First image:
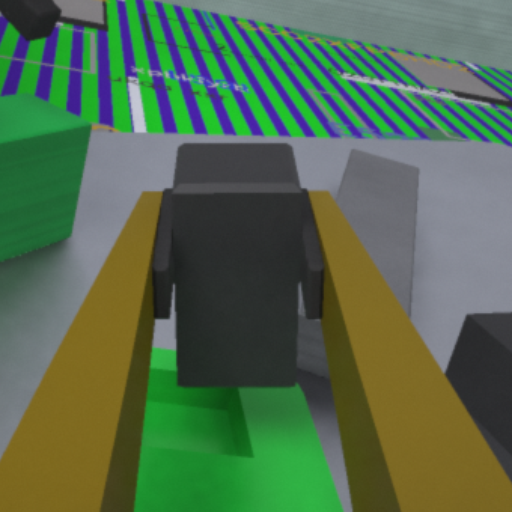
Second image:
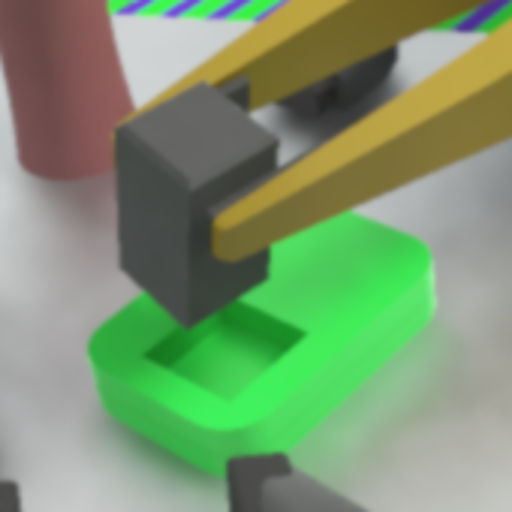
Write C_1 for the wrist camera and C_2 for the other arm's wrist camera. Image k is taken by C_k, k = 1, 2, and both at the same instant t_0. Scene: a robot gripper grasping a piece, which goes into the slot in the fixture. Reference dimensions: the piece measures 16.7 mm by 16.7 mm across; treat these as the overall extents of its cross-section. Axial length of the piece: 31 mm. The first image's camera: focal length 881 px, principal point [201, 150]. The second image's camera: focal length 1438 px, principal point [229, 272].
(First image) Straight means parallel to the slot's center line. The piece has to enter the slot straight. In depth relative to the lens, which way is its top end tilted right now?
Toward the lens

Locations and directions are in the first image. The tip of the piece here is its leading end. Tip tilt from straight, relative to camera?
3° away from the camera.

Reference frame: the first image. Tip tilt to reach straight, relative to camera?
3° toward the camera.

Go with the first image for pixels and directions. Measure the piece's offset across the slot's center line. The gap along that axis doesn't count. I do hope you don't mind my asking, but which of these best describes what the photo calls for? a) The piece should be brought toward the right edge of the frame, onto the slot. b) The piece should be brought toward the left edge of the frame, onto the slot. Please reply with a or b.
b

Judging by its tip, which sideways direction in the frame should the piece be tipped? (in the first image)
Left

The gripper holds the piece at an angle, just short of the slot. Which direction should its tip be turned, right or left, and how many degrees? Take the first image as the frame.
Left, 13 degrees

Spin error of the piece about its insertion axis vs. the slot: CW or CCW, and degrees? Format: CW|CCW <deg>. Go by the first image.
CW 7

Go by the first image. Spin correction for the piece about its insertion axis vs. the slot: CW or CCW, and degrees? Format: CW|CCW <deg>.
CCW 7
